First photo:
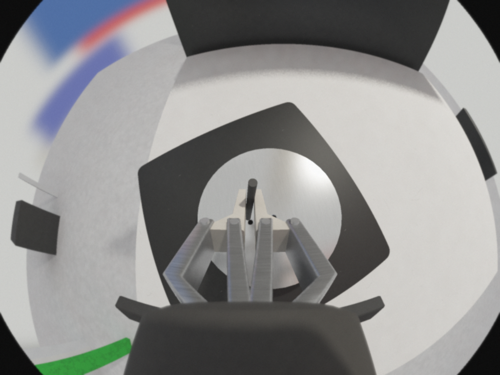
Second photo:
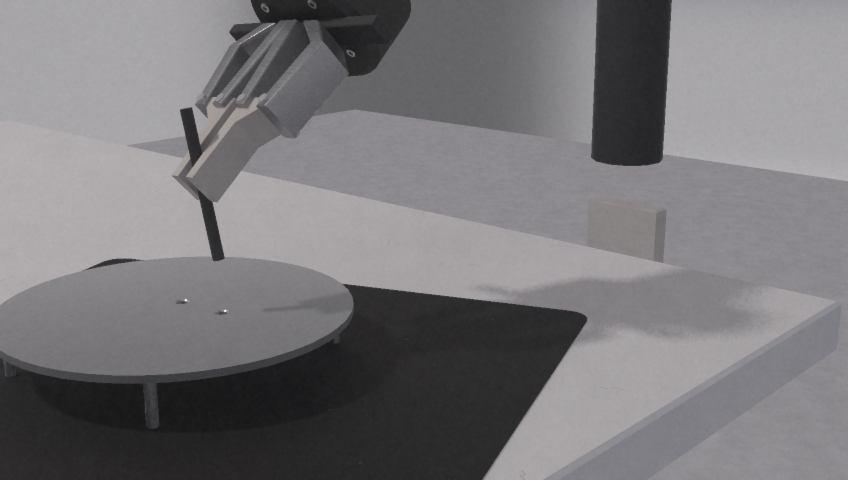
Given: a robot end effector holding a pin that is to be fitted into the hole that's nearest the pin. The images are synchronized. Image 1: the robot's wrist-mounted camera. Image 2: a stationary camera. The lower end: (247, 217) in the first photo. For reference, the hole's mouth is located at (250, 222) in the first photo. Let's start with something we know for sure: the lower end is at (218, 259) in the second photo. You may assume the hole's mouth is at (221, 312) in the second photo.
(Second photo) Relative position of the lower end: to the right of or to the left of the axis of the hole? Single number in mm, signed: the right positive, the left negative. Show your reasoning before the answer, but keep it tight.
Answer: Lower end at (218, 259), hole at (221, 312)
Gap along the axis ≈ 24.3 mm
Pushed straight in, it lands at (221, 312)
Its miss has a component of 0.2 px to the right
Scale that way ≈ 2.31 px/mm
Offset = 0.2 / 2.31 = 0.1 mm
Final answer: 0.1
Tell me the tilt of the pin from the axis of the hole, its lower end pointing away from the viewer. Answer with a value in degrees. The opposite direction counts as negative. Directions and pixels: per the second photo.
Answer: -4
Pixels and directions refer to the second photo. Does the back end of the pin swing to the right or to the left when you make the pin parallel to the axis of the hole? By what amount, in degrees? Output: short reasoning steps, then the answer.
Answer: Lower end at (218, 259)
50 mm back along its center line: (194, 147)
If it were straight, that would be at (212, 146)
The difference has a component of 18.7 px to the left
At about 2.41 px/mm, that's 18.7 / 2.41 = 7.8 mm
Its back end leans asin(7.8 / 50) = 9° that way, so its lower end points to the right
Final answer: 9 deg right
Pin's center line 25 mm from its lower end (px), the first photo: (249, 208)
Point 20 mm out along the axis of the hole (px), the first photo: (248, 218)
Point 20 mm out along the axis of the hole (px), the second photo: (219, 268)
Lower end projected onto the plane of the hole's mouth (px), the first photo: (250, 222)
